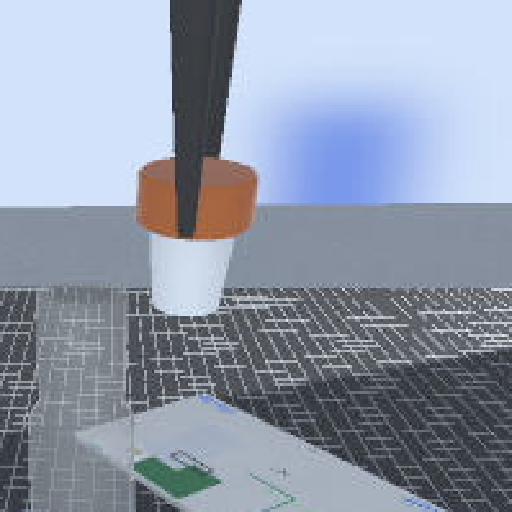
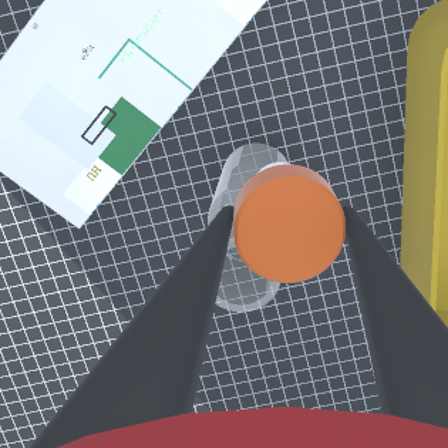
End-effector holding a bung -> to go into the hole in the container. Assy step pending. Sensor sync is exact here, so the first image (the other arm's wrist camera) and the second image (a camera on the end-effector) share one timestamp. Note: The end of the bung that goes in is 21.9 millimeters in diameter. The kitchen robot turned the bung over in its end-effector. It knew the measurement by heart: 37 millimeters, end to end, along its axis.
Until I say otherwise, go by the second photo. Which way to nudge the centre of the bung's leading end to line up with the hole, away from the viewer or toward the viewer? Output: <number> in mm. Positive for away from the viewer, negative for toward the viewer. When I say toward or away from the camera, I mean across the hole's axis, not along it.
35.1

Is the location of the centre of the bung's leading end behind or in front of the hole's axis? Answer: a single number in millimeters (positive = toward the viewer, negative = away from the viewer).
35.1

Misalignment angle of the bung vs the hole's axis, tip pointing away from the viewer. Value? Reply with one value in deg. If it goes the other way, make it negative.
4

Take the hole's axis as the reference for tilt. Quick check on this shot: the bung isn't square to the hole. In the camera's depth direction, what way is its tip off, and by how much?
Away from the camera, 4°

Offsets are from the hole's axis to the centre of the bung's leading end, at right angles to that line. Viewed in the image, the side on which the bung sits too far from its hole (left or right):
Right

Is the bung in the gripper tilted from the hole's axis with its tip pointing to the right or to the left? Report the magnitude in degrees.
Left, 5°

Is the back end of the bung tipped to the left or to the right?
right
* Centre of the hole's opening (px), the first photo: x=81, y=290
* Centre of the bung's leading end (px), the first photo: x=185, y=303
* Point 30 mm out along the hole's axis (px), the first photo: x=82, y=192
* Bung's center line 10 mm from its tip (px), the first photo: x=188, y=269
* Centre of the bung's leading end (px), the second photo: x=279, y=188
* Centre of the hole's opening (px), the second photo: x=240, y=276
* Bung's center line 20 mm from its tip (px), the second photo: x=284, y=209
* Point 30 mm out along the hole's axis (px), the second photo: x=232, y=327
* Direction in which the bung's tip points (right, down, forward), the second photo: [-0.10, -0.18, 0.98]
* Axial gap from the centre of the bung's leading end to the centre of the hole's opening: 2.8 mm
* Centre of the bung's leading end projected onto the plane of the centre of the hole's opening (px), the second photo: x=279, y=185
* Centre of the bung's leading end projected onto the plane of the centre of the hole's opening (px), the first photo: x=184, y=312

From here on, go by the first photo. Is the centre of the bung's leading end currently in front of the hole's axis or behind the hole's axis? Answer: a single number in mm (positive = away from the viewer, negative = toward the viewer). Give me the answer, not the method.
-20.2

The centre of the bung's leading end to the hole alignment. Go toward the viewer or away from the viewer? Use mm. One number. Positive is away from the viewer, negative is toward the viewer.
20.2
